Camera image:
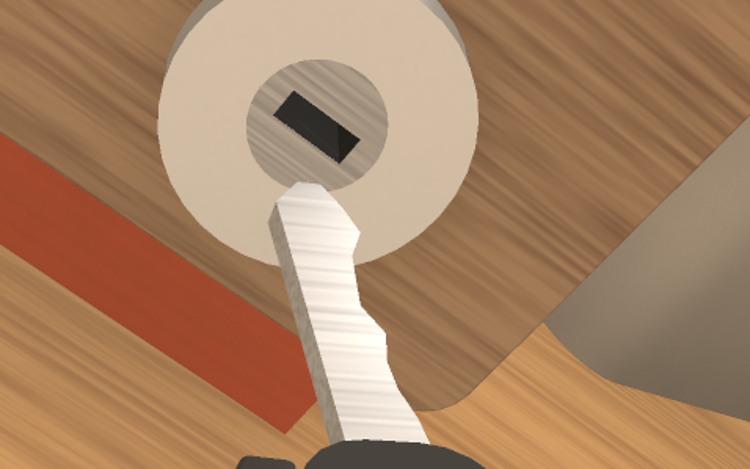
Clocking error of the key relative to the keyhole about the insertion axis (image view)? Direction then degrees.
CCW 22.1 deg
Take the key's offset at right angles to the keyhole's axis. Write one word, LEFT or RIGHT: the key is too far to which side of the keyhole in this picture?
LEFT
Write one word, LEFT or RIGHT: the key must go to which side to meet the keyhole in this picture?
RIGHT
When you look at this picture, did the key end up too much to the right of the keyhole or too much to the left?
left
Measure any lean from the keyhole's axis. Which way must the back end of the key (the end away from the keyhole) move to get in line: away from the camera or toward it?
Toward it
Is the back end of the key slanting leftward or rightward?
It slants rightward.
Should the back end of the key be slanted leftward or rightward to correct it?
It should be slanted leftward.
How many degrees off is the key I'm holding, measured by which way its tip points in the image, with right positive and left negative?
-11.1°
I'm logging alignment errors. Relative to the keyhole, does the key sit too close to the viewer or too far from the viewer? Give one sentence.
It sits too far from the viewer.
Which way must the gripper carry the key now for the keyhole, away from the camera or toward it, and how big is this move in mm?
Toward the camera, 2 mm.
